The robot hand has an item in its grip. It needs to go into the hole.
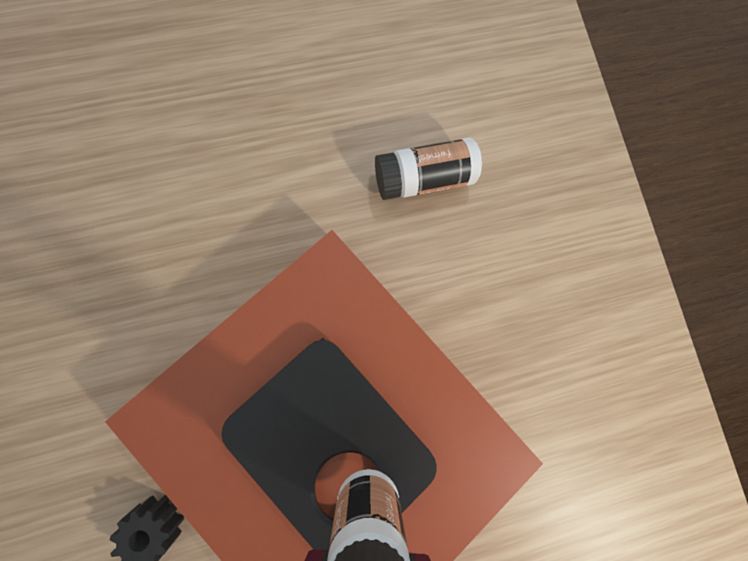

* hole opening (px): (348, 489)
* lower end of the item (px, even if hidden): (368, 499)
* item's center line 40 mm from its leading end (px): (368, 552)
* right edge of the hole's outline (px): (382, 486)
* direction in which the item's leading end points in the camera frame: [-0.02, 0.10, 0.99]
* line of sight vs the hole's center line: 24°
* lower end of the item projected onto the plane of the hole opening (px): (367, 489)
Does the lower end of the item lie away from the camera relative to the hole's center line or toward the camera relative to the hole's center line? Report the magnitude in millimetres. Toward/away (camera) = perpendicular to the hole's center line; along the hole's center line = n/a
away, 1.0 mm
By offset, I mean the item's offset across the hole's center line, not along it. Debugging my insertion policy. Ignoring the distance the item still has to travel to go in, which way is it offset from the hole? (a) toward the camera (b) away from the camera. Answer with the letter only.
b
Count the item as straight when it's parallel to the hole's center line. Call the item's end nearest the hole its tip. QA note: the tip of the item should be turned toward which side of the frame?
Left
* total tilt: 3°
